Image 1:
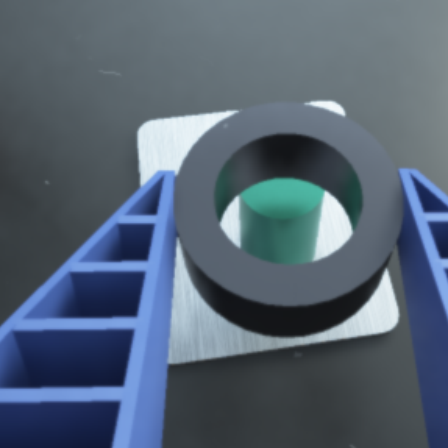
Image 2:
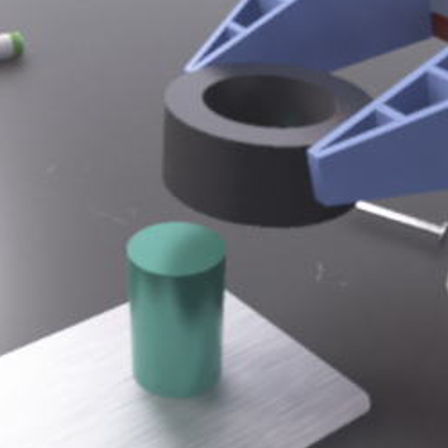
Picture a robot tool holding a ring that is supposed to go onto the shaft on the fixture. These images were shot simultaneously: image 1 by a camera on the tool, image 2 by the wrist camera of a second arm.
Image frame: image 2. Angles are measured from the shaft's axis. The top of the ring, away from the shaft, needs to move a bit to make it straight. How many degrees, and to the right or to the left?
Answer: 2° to the left
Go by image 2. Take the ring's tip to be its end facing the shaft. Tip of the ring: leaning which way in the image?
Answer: Left
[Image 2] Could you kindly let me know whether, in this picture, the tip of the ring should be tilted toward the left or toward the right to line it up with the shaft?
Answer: The tip should be tilted toward the right.
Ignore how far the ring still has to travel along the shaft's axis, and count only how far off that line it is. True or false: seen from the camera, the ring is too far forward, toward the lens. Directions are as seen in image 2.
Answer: False
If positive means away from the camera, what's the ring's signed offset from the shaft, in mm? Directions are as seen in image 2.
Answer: +12.0 mm
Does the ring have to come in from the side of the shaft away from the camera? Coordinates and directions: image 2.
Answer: Yes
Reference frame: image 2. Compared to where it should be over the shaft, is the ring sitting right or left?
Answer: right
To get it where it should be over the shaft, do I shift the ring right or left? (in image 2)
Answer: left
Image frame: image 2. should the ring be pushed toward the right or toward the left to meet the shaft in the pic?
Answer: toward the left
